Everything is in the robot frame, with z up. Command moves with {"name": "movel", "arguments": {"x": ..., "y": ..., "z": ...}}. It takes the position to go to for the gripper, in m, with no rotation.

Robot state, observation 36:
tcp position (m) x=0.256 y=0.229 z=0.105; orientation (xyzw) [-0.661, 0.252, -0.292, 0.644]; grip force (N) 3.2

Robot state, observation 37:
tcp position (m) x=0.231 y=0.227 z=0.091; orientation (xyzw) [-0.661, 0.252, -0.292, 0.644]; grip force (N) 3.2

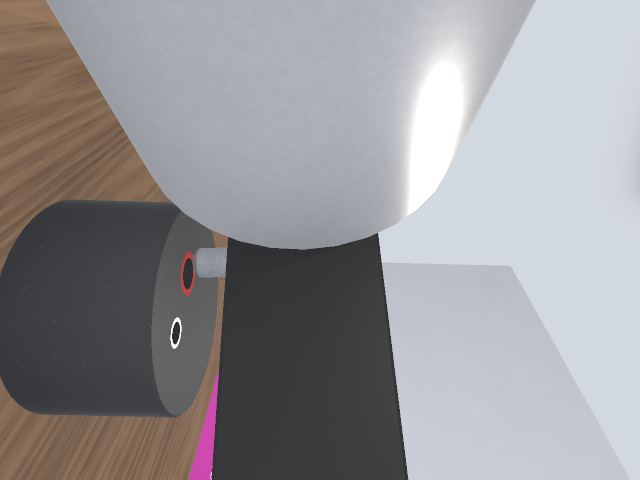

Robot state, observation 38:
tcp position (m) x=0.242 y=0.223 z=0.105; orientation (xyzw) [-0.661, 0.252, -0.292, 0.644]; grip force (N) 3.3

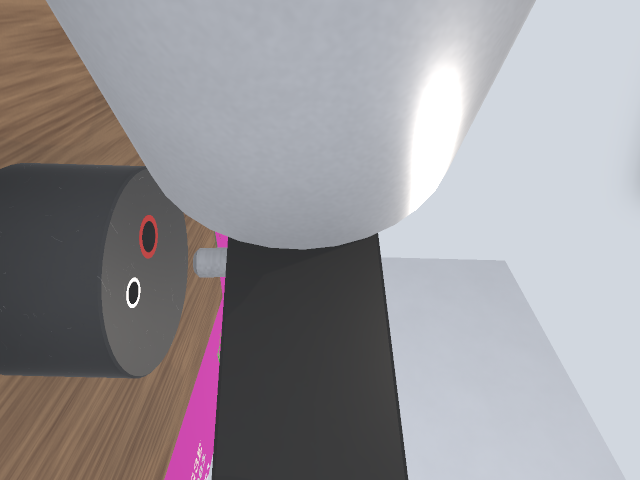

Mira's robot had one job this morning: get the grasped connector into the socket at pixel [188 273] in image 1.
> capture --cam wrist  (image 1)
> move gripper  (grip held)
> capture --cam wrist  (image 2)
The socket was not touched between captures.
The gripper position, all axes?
x=0.242 y=0.223 z=0.105

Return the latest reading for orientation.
[-0.661, 0.252, -0.292, 0.644]
